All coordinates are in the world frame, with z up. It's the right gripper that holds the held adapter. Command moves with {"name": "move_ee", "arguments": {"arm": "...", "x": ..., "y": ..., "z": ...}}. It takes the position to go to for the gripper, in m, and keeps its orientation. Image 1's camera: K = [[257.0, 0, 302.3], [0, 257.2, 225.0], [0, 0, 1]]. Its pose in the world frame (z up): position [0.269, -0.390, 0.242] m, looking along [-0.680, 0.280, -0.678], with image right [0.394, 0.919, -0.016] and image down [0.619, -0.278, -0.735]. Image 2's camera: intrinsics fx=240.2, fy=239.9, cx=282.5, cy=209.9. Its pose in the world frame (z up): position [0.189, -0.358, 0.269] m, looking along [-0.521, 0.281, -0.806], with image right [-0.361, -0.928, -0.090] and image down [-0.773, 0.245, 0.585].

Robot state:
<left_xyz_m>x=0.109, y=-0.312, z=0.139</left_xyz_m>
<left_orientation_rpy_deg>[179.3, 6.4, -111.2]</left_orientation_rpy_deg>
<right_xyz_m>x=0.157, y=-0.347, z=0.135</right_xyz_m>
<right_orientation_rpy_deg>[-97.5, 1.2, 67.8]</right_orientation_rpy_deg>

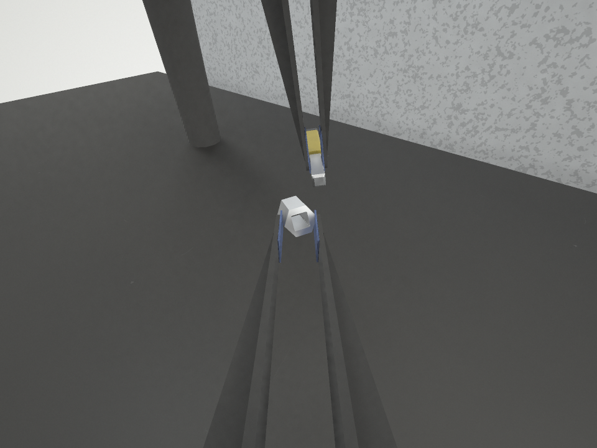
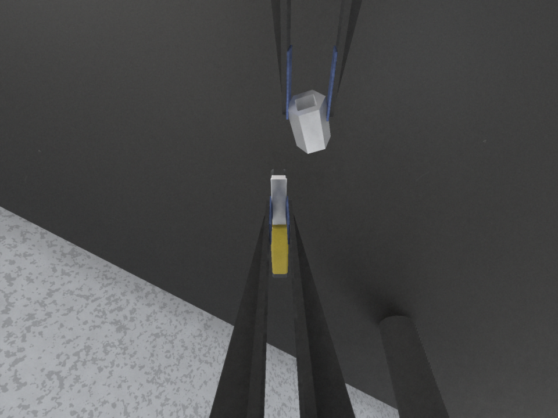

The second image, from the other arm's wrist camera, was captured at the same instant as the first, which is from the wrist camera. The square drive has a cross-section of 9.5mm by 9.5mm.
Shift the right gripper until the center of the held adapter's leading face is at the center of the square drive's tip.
{"name": "move_ee", "arguments": {"arm": "right", "x": 0.150, "y": -0.324, "z": 0.147}}
